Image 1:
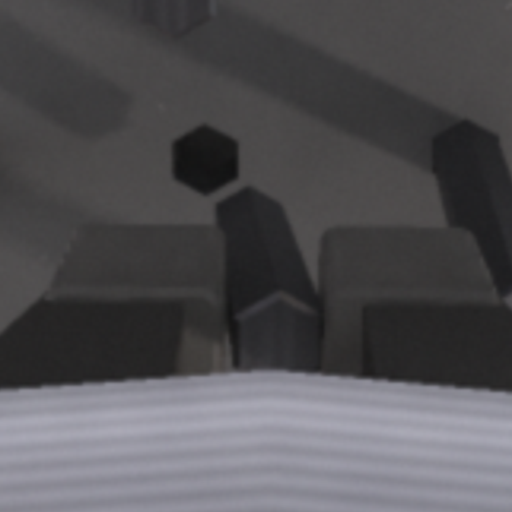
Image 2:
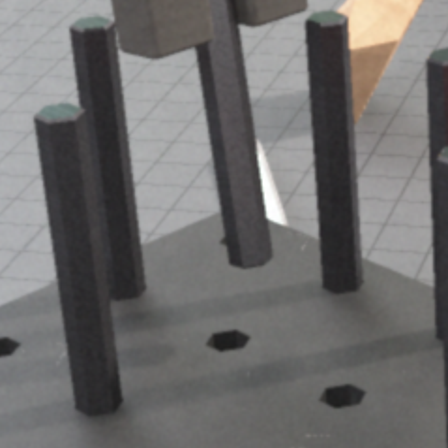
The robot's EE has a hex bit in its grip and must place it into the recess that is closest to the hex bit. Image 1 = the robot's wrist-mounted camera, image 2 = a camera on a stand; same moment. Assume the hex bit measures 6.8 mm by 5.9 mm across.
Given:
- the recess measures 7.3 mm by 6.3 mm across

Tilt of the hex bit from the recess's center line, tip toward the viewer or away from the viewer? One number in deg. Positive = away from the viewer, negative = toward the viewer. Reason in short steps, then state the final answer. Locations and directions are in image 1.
Tip at (248, 222)
50 mm back along its center line: (276, 331)
If it were straight, that would be at (237, 453)
The difference has a component of 120.1 px toward the viewer
At about 14.1 px/mm, that's 120.1 / 14.1 = 8.5 mm
Its back end leans asin(8.5 / 50) = 10° that way, so its tip points away from the viewer
Answer: 10
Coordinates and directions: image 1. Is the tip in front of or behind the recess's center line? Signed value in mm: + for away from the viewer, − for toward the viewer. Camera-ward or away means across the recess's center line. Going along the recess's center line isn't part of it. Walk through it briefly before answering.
Image 1: tip at (248, 222), recess at (205, 160)
Image 2: tip at (251, 262), recess at (228, 340)
Let g be the gap along the axis, d the offset away from image 1's camera, and s the offset to the right in image 1
s ≈ 4.4 mm
In image 1 it looks 5.1 mm out along the axis: 0.28 g + 0.96 d - 0.04 s = 5.1
In image 2 it looks 11.5 mm out along the axis: 0.88 g - 0.41 d + 0.26 s = 11.5
Solving: g = 12.6 mm, d = 1.8 mm
Answer: 1.8
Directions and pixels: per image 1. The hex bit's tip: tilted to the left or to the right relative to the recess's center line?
left
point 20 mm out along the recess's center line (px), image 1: (197, 225)
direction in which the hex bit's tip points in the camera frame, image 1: [-0.06, -0.06, 1.00]
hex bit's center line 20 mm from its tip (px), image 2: (232, 135)
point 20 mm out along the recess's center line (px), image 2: (216, 224)
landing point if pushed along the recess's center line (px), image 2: (258, 335)
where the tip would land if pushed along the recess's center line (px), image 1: (250, 181)
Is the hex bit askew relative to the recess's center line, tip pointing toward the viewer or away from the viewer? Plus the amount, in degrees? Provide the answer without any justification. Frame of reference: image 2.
9 degrees toward
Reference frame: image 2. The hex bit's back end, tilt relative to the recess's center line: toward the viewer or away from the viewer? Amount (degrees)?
9 degrees away
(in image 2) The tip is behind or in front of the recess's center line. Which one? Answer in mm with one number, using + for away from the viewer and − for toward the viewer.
0.9
